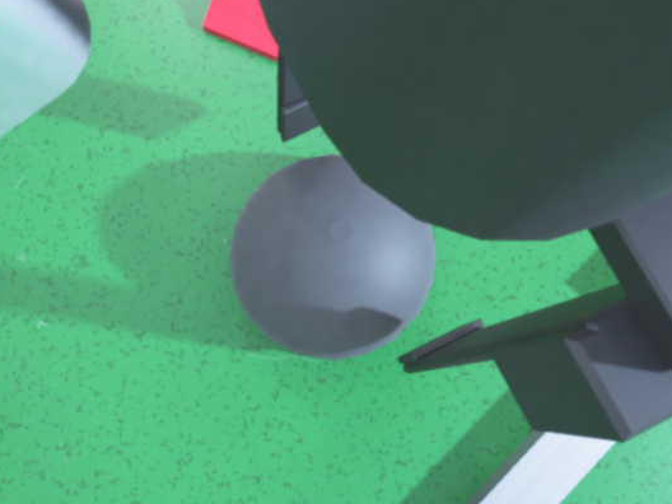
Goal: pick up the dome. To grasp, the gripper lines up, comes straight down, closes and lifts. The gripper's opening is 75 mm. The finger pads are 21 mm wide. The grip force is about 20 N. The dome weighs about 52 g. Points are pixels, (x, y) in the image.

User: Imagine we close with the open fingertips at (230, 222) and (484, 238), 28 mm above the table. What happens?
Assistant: It slips out of the fingers as they lift.
